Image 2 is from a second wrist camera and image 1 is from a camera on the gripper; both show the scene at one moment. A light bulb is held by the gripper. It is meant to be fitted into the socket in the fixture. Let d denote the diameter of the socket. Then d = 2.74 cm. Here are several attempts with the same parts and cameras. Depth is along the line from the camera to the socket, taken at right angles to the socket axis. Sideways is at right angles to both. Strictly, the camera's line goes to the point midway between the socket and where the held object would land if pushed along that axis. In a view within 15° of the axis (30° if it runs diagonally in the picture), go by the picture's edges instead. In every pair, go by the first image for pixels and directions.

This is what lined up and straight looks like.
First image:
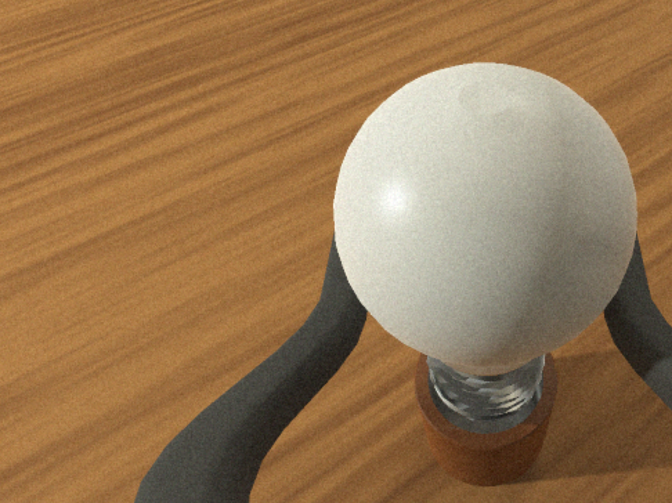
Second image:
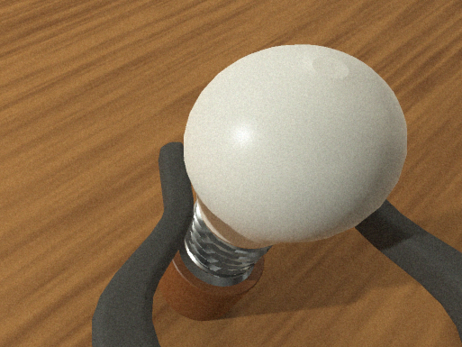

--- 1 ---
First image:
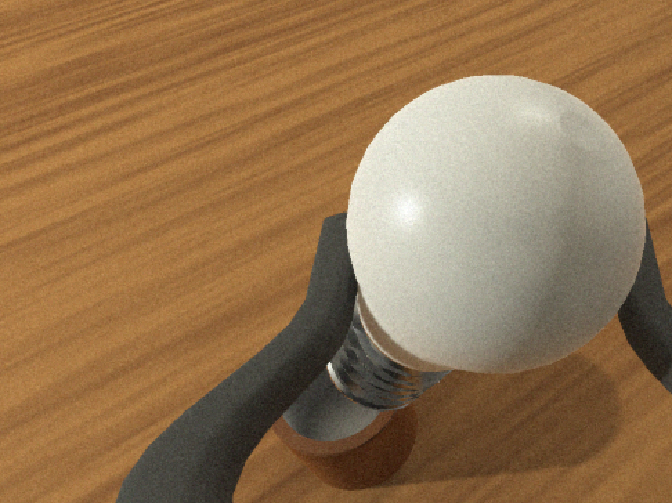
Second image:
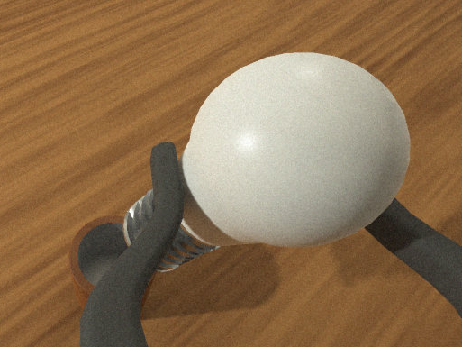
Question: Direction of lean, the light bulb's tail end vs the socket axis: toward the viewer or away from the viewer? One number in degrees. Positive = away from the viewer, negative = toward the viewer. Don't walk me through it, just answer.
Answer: -15.6
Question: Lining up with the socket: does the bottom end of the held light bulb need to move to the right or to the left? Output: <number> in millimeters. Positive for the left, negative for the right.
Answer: 11.8
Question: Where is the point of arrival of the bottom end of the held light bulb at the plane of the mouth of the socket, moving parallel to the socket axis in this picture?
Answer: [388, 382]
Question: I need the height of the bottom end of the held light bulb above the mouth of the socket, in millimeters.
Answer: 15.3

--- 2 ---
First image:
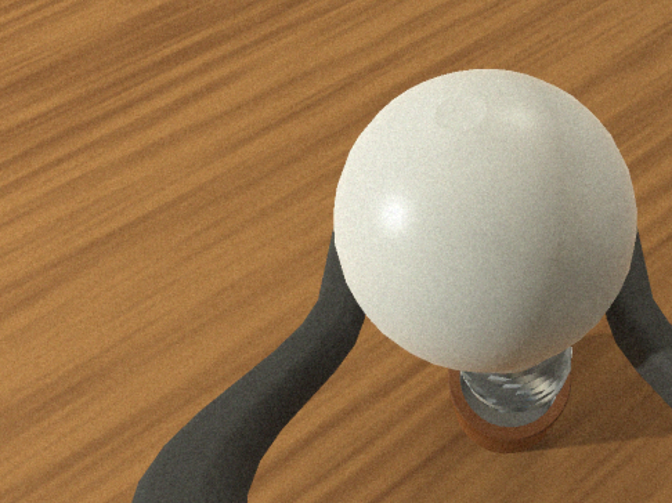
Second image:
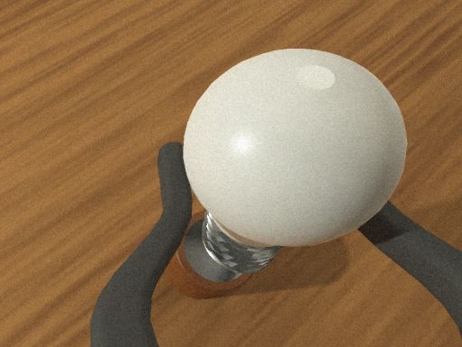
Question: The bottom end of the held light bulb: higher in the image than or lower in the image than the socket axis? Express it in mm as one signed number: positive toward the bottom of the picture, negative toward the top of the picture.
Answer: 2.1
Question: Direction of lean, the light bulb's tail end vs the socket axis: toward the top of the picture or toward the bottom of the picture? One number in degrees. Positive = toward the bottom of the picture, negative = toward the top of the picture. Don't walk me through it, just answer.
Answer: -7.6
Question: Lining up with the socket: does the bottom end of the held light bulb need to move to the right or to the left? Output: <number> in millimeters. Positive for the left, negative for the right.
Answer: 0.5
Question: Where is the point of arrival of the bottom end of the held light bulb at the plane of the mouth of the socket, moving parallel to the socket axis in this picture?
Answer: [511, 383]
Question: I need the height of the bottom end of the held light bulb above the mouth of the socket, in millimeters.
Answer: 23.7
